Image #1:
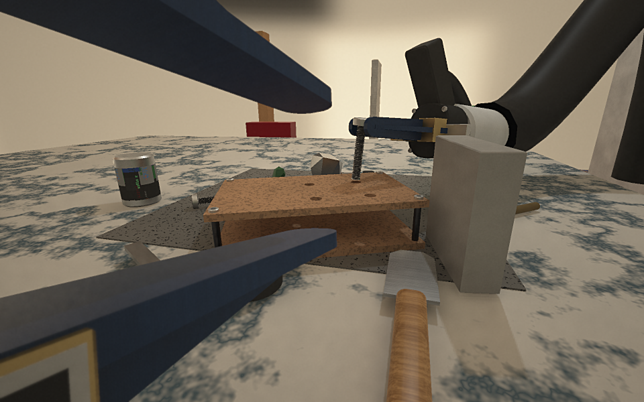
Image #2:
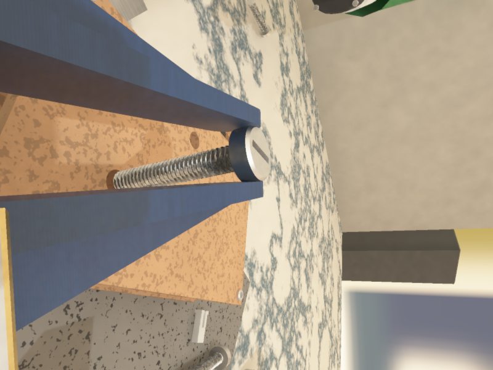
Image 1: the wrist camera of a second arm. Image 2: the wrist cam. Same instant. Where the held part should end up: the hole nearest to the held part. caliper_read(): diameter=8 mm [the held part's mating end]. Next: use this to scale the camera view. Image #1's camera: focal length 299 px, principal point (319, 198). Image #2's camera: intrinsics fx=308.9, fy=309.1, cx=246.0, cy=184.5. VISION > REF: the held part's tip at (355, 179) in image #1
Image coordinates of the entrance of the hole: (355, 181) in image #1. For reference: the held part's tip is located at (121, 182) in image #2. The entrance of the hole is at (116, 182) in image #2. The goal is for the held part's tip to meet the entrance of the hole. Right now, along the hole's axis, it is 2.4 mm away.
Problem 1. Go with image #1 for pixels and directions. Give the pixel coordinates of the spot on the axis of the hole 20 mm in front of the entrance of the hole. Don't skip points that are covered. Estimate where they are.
(356, 159)
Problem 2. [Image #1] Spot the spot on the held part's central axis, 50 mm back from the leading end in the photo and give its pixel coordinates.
(362, 120)
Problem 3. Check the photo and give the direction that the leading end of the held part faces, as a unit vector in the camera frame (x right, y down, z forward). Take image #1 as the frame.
[-0.07, 0.94, 0.33]
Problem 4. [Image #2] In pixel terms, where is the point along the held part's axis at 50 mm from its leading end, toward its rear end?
(255, 153)
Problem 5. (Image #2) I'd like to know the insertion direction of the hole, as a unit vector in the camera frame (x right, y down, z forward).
[-0.92, 0.09, 0.38]
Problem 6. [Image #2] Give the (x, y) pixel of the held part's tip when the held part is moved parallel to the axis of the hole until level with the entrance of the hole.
(116, 183)
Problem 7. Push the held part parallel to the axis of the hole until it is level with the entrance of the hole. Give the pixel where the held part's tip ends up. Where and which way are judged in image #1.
(355, 181)
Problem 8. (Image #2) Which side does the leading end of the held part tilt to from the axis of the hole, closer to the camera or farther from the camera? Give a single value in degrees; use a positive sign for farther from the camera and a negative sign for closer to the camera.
3
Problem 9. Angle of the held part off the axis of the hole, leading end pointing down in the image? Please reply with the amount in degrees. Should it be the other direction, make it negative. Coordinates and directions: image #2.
4
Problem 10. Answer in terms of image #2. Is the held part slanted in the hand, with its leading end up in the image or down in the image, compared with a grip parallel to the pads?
Down
